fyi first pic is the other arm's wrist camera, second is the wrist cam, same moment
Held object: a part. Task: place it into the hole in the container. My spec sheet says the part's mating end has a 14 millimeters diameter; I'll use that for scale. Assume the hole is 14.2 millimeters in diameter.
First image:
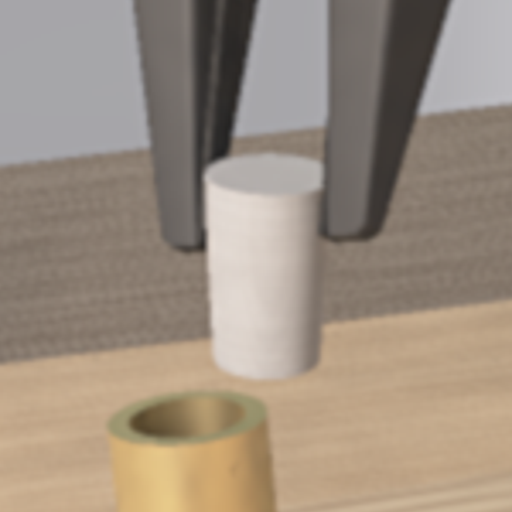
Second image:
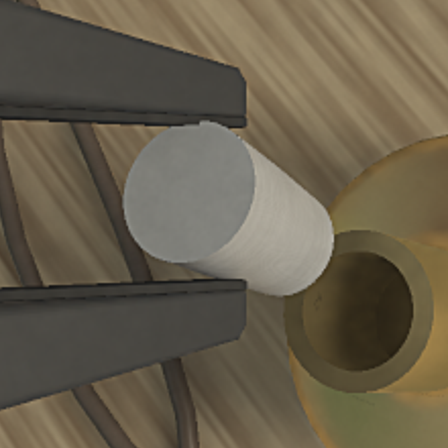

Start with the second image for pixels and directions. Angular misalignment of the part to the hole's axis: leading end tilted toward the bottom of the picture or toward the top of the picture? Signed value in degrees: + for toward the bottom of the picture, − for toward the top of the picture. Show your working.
Leading end at (283, 242)
20 mm back along its center line: (202, 198)
If it were straight, that would be at (196, 223)
The difference has a component of 26.2 px toward the top of the picture
At about 9.76 px/mm, that's 26.2 / 9.76 = 2.7 mm
Its back end leans asin(2.7 / 20) = 8° that way, so its leading end points toward the bottom of the picture
Answer: 8

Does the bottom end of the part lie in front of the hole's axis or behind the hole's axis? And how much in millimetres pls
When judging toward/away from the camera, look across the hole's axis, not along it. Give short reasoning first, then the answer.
The second image: leading end at (283, 242), hole at (357, 310)
The first image: leading end at (267, 357), hole at (187, 417)
Let g be the gap along the axis, d the offset away from the second image's camera, and s the offset downward in the second image
s ≈ -6.4 mm
In the second image it looks 9.5 mm out along the axis: 0.4 g + 0.92 d + 0.05 s = 9.5
In the first image it looks 6.0 mm out along the axis: 0.94 g + 0.24 d + 0.23 s = 6.0
Solving: g = 5.9 mm, d = 8.1 mm
Answer: behind, 8.1 mm
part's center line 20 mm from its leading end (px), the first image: (269, 199)
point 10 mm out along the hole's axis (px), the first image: (178, 337)
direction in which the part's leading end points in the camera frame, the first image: [0.01, 0.93, 0.37]
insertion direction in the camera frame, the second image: [0.34, 0.12, 0.93]
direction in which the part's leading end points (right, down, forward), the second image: [0.32, 0.25, 0.91]
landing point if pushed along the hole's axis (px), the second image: (305, 247)
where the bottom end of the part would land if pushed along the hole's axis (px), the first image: (271, 403)
